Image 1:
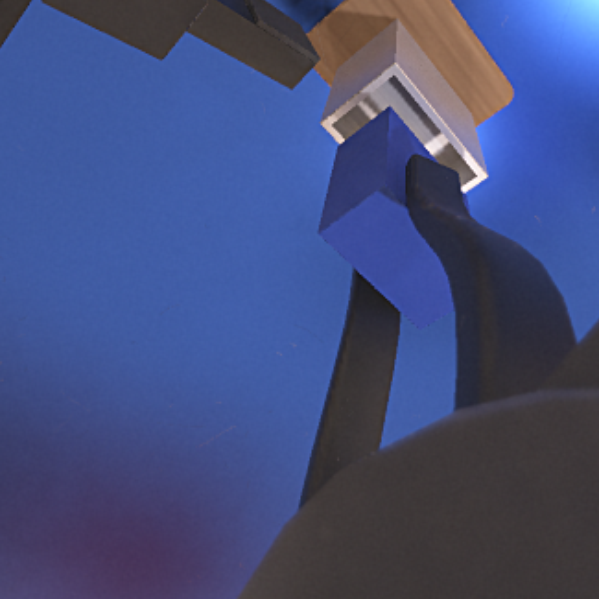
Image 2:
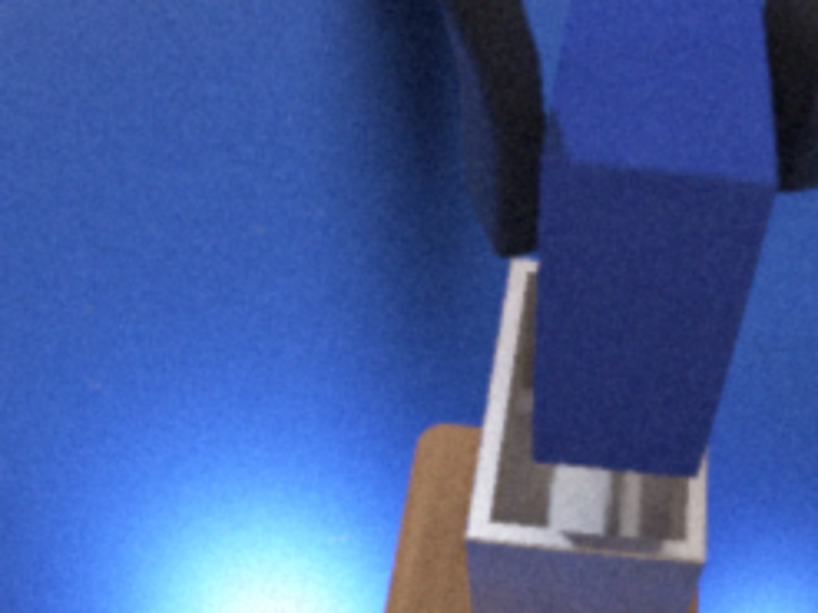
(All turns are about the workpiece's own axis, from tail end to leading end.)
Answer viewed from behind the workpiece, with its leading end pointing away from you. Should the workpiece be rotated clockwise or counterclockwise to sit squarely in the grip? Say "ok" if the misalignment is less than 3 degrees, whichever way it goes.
Counterclockwise
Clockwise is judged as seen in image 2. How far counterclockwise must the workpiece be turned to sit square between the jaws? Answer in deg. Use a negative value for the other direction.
26
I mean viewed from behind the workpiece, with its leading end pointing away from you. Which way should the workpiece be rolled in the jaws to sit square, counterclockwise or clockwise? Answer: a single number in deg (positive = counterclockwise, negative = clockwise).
26
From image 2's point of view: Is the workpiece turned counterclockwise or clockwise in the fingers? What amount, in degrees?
Clockwise, 26 degrees
